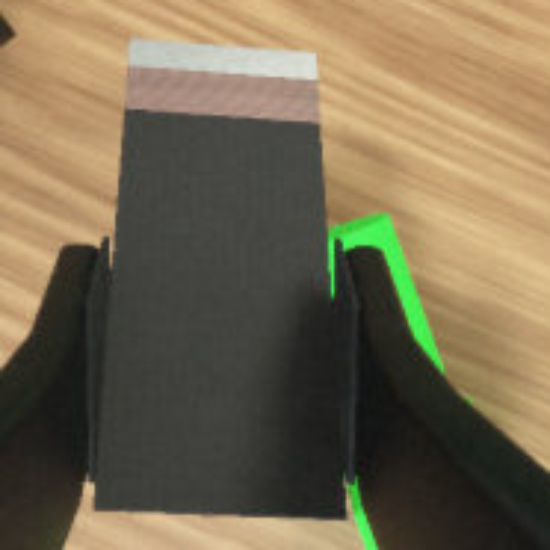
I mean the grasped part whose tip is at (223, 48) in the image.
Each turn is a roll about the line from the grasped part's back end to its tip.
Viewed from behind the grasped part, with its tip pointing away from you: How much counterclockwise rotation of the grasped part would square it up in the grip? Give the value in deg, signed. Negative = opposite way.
7

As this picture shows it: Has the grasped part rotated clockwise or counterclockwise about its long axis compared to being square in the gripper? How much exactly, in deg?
7° clockwise

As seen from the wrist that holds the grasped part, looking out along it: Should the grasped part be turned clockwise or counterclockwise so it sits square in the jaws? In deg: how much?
7° counterclockwise

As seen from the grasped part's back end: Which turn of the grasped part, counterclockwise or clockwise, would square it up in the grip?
Counterclockwise
